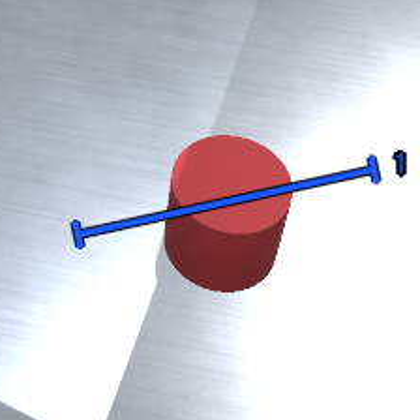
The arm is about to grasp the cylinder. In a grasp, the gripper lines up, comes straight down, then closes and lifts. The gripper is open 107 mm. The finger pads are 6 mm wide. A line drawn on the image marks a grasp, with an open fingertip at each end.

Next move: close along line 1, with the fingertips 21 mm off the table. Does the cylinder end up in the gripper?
Yes.
